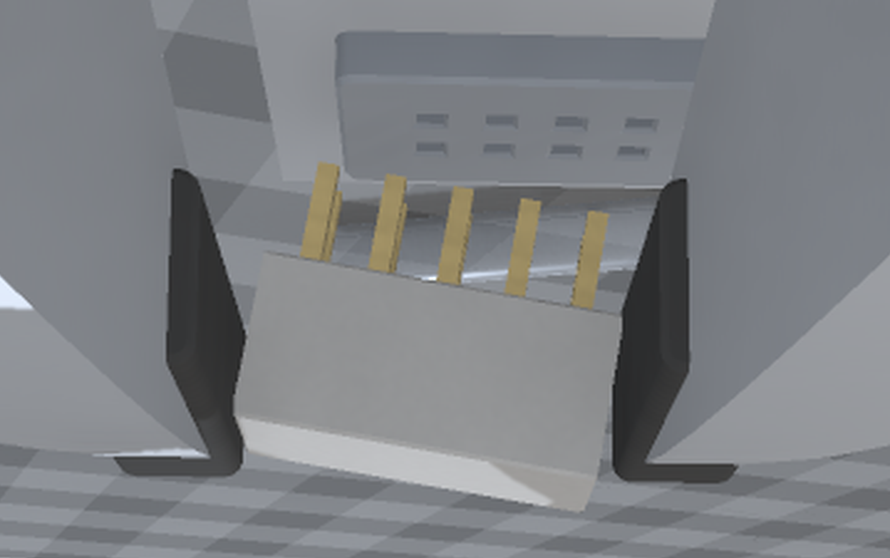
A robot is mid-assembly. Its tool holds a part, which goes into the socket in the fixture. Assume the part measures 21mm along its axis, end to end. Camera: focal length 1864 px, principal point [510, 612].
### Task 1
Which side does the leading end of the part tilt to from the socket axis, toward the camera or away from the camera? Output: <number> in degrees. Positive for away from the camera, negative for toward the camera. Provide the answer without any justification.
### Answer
1
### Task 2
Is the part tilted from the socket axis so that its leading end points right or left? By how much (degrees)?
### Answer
10° right
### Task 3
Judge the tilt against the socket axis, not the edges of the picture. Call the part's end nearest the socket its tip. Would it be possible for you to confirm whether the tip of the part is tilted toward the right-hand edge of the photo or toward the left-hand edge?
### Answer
It is tilted toward the right-hand edge.
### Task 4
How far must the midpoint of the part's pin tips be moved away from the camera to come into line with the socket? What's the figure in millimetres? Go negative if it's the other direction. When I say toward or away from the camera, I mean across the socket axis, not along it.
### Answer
-4.3
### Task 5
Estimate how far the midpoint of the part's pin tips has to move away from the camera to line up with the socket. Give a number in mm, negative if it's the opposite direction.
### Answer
-4.3
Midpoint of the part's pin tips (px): [462, 204]
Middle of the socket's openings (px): [567, 138]
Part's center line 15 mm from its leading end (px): [428, 392]
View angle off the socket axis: 67°
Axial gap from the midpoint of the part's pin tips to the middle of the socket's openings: 3.5 mm
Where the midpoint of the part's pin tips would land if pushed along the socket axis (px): [463, 161]
